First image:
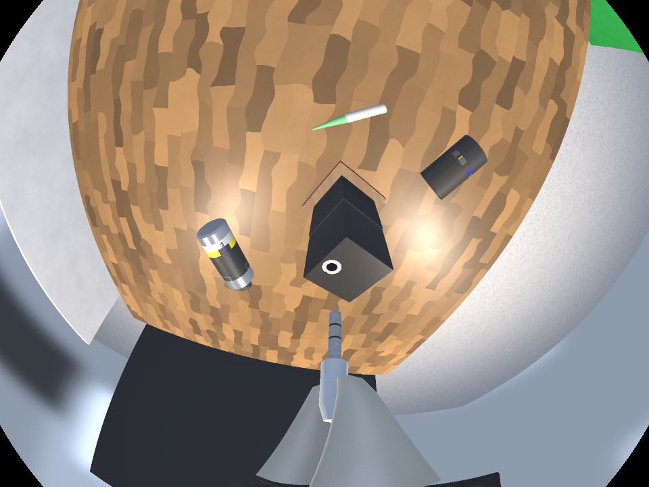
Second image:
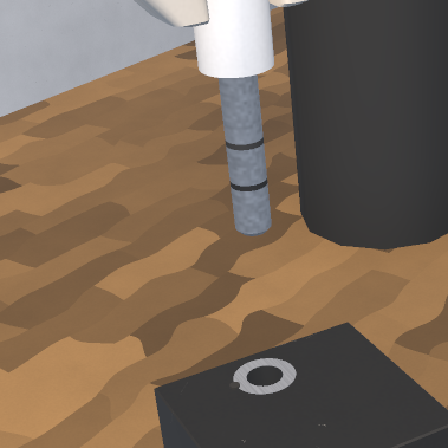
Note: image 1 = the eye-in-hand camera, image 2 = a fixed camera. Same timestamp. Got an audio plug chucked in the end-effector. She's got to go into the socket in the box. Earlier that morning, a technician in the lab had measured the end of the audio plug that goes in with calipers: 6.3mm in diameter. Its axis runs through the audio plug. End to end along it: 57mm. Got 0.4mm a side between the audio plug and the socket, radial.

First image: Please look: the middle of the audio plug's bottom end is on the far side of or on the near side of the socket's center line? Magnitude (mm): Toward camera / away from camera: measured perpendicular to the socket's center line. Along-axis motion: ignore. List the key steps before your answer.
The first image: tip at (335, 312), socket at (331, 267)
The second image: tip at (253, 230), socket at (264, 375)
Let g be the gap along the axis, d the offset away from the first image's camera, and s the offset to the right in the first image
s ≈ 2.4 mm
In the first image it looks 24.4 mm out along the axis: 0.68 g + 0.74 d - 0.01 s = 24.4
In the second image it looks 25.6 mm out along the axis: 0.83 g - 0.49 d - 0.27 s = 25.6
Solving: g = 33.1 mm, d = 2.6 mm
Final answer: 2.6 mm to the far side
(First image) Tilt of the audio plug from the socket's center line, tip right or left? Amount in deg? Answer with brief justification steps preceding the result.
Tip at (335, 312)
50 mm back along its center line: (333, 404)
If it were straight, that would be at (333, 404)
The difference has a component of 0.0 px right
At about 2.41 px/mm, that's 0.0 / 2.41 = 0.0 mm
Its rear end leans asin(0.0 / 50) = 0° that way
Final answer: 0 degrees
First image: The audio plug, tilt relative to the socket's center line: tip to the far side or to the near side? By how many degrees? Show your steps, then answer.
Tip at (335, 312)
50 mm back along its center line: (333, 404)
If it were straight, that would be at (333, 404)
The difference has a component of 0.0 px to the near side
At about 0.52 px/mm, that's 0.0 / 0.52 = 0.0 mm
Its rear end leans asin(0.0 / 50) = 0° that way
Final answer: 0 degrees
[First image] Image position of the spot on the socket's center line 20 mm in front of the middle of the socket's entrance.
(331, 290)
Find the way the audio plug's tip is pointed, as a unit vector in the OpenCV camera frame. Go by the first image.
[0.04, -0.60, 0.80]
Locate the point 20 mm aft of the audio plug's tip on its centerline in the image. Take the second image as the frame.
(242, 123)
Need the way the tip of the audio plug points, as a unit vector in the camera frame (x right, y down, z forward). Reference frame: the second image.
[0.04, 0.86, 0.51]
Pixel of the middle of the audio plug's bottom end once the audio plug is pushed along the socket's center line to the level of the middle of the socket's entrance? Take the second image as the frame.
(270, 385)
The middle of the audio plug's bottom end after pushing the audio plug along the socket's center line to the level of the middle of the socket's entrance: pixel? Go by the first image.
(335, 270)
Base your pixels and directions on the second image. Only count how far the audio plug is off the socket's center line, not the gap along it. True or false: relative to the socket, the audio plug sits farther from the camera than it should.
False
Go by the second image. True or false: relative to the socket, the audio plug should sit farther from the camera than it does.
True
